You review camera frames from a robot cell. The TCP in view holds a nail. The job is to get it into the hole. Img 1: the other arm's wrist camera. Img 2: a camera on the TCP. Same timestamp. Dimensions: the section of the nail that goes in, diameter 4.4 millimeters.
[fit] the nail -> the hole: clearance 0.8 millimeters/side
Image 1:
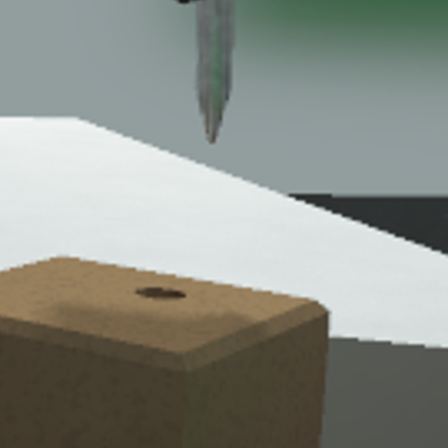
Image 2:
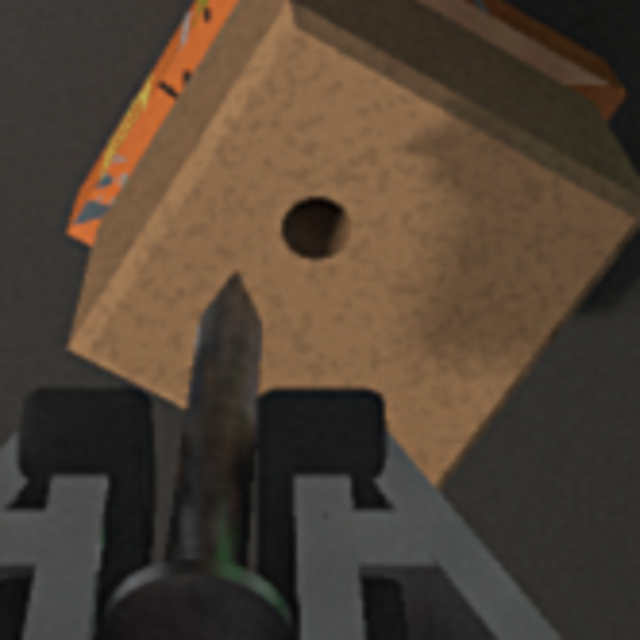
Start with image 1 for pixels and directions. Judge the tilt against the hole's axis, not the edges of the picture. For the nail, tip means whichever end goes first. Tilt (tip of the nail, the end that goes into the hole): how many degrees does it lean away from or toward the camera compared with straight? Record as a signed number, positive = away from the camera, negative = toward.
-2°
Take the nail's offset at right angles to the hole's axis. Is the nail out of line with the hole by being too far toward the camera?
No
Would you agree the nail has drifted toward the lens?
No
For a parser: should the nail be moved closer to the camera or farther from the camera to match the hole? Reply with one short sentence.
It should be moved closer to the camera.
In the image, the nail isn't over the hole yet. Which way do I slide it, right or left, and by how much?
Left, 4.8 mm
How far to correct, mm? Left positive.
4.8 mm
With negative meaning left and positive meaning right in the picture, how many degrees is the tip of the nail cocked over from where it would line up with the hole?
2°
